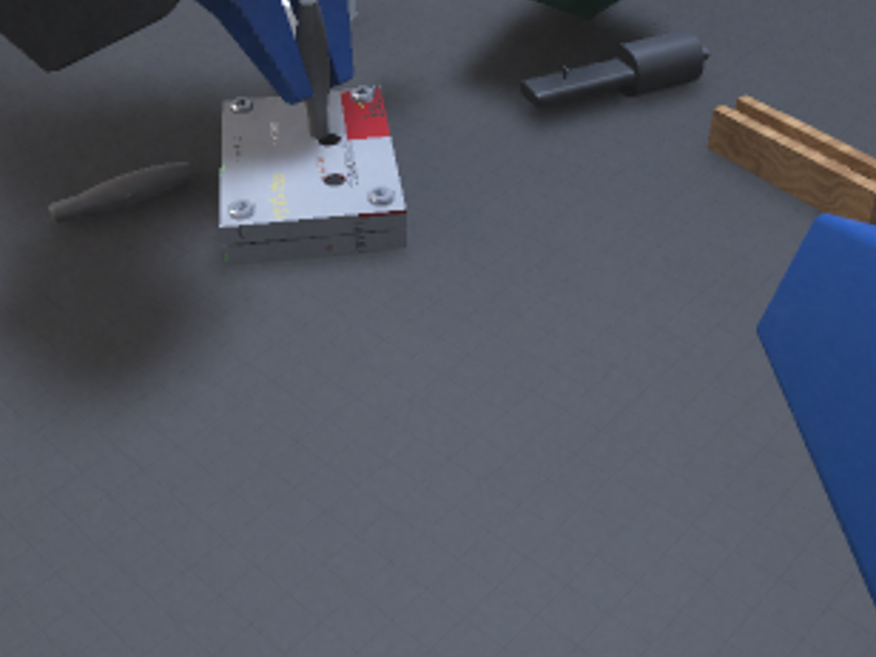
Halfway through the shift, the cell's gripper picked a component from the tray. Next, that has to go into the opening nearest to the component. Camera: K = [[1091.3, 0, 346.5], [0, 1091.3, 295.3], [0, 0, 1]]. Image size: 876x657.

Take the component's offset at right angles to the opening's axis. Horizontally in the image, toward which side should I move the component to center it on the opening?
The right.

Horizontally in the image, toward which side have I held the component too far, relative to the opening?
The left.

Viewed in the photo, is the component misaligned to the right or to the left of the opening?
Left

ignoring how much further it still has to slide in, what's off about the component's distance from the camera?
it's too far

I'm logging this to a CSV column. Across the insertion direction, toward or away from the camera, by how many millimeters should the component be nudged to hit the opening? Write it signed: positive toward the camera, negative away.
3.1
